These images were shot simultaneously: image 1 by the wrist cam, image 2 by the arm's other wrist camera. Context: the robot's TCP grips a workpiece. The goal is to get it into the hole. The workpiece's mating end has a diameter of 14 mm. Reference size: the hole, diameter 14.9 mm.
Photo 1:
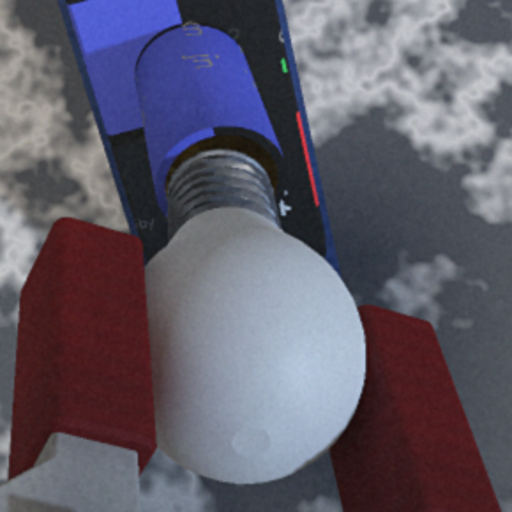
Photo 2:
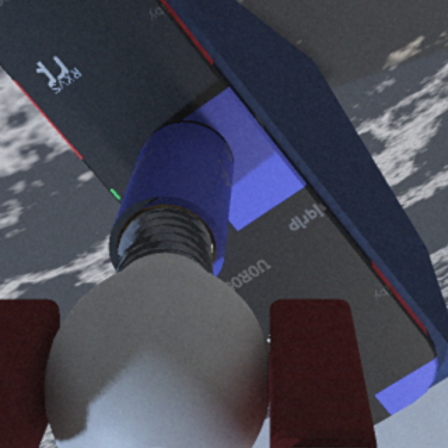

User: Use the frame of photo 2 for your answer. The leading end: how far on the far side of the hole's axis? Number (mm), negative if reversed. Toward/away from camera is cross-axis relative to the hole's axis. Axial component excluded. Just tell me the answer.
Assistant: -0.9
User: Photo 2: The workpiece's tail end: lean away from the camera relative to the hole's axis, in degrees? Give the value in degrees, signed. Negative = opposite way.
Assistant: -1
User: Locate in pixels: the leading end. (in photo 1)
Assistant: (219, 192)
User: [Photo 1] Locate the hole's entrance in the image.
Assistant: (221, 183)
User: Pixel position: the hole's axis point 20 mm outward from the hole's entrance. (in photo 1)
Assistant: (249, 283)
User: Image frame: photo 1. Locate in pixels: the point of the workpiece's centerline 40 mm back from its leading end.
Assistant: (248, 419)
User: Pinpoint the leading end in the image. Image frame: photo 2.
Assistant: (166, 246)
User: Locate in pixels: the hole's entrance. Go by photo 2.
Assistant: (166, 249)
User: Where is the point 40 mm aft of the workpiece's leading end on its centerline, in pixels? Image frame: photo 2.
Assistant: (156, 441)
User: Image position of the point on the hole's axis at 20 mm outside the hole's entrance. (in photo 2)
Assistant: (147, 329)
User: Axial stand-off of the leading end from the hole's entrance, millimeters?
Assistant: 0.8 mm
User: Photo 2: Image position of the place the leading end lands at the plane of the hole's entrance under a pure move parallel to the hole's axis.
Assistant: (166, 243)
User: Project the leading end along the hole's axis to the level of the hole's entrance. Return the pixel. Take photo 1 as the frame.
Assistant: (218, 188)
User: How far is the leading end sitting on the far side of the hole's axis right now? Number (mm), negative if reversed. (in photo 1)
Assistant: 0.7
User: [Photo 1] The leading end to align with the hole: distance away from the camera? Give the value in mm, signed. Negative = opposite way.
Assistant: -0.7
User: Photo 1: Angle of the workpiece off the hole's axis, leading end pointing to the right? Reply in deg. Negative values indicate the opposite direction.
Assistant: 4
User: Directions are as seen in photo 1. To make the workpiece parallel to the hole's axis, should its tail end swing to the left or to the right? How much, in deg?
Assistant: right, 4°
